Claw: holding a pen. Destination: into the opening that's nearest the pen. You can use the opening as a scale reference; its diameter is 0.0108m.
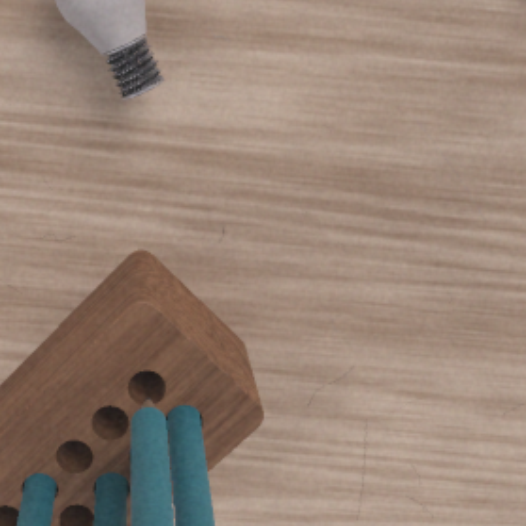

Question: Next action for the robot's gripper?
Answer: It's lined up and straight, so guide it straight in.
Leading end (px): (147, 398)
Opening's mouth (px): (146, 388)
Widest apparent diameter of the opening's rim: 38 px
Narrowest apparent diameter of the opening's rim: 35 px
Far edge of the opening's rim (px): (147, 405)
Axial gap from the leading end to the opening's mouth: 7.7 mm
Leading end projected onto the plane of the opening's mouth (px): (147, 388)
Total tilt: 0 degrees
